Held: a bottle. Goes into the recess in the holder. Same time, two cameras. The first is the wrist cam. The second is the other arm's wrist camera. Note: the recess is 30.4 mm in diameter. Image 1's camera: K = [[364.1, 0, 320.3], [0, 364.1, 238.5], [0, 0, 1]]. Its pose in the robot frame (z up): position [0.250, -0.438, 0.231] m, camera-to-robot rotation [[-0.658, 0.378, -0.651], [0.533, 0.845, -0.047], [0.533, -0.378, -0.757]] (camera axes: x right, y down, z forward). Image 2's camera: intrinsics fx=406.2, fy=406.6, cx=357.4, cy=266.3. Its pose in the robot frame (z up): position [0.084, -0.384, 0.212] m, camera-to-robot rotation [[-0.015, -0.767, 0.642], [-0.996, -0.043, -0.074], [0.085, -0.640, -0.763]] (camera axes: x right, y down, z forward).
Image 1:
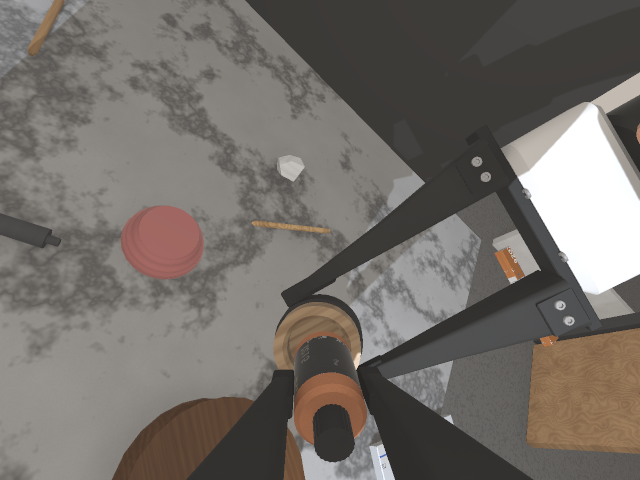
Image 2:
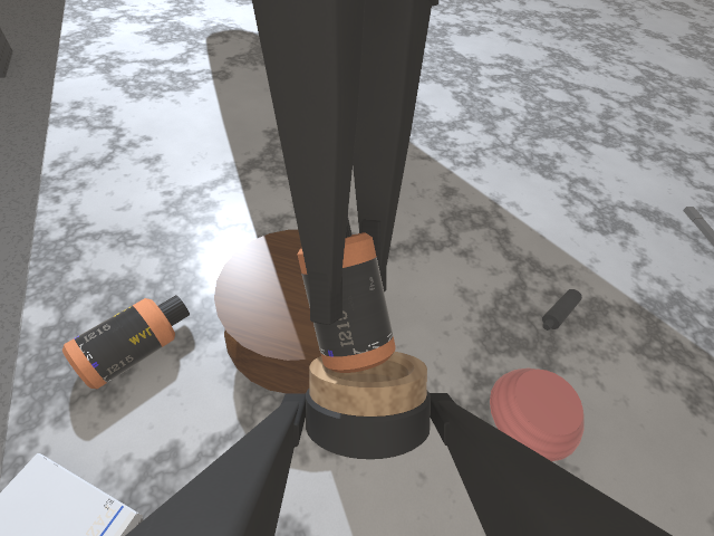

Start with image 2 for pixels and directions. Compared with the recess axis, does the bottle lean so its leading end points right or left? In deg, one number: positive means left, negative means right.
-12.7
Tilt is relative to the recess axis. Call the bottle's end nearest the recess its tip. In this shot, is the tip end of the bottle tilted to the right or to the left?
It's tilted to the right.
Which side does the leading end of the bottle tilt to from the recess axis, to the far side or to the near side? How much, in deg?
2.3° to the far side
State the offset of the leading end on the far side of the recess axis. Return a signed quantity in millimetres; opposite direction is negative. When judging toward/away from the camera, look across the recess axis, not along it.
-1.9
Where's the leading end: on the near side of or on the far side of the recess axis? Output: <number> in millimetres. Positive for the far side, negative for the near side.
-1.9
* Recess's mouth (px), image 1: (316, 349)
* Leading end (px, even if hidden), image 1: (322, 355)
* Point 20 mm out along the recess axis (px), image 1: (313, 365)
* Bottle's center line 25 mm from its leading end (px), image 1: (326, 386)
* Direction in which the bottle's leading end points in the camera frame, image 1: [-0.07, -0.21, 0.97]
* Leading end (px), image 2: (360, 359)
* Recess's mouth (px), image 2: (368, 365)
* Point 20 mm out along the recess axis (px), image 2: (368, 313)
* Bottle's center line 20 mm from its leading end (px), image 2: (348, 307)
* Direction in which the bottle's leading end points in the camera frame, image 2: [0.21, 0.97, 0.12]
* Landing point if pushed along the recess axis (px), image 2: (360, 367)
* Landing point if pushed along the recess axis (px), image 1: (322, 353)
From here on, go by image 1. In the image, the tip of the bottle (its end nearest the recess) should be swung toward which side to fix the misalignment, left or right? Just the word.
right
